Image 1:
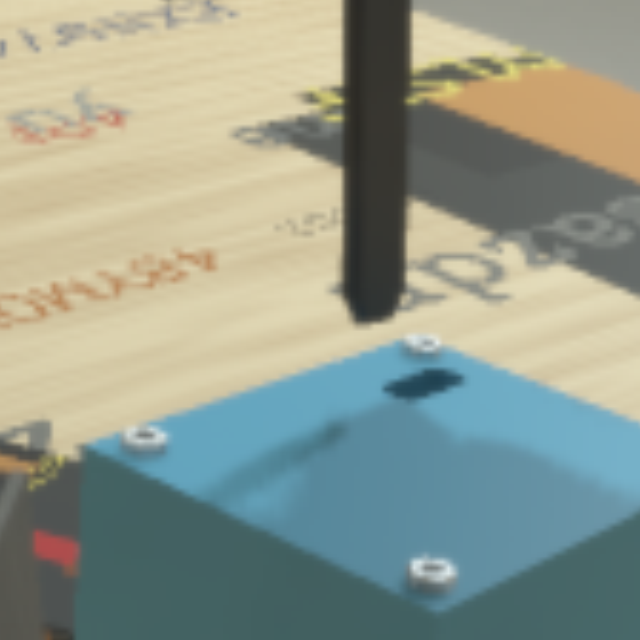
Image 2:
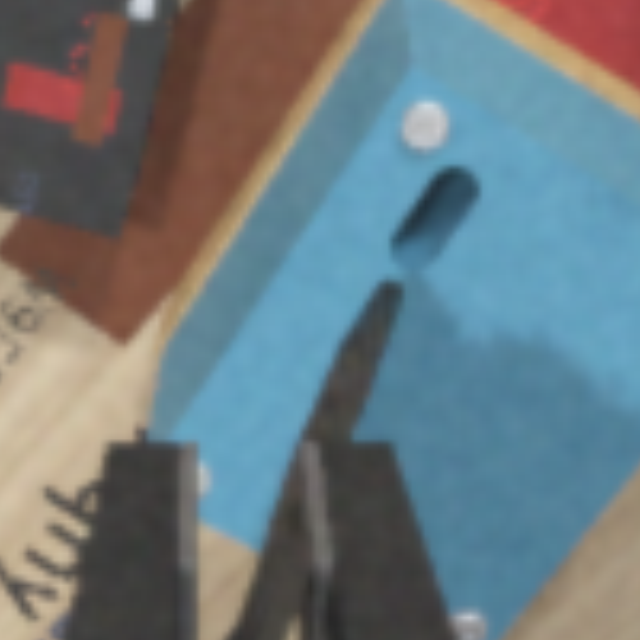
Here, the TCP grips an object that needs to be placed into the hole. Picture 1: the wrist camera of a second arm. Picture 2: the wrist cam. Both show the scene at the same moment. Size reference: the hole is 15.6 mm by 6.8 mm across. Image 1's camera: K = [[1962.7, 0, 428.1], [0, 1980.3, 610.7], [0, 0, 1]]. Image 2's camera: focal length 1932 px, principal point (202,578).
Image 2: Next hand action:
Tilt the object's rear end 6° to the right and 10° away from the viewer, pivoting on its leading end. Shift the object 9 mm to the right and 8 mm toward the viewer. Then push it straight in.

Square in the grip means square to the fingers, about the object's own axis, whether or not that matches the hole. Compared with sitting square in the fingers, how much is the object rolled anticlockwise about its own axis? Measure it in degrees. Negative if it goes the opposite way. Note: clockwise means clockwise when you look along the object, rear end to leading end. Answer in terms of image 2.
-30
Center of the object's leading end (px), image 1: (373,321)
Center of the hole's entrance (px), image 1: (424,383)
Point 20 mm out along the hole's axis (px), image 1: (442,252)
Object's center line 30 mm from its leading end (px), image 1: (376,99)
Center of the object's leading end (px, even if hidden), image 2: (373,315)
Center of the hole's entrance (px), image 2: (433,219)
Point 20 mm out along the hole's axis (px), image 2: (441,278)
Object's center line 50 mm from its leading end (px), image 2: (327,434)
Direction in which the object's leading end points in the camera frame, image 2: [0.18, -0.37, 0.91]
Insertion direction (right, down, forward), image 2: [0.06, -0.52, 0.85]
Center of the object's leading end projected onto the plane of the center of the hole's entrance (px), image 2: (372,281)
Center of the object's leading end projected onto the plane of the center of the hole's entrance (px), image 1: (364,396)

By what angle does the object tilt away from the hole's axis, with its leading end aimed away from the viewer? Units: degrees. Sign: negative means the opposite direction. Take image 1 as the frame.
-9
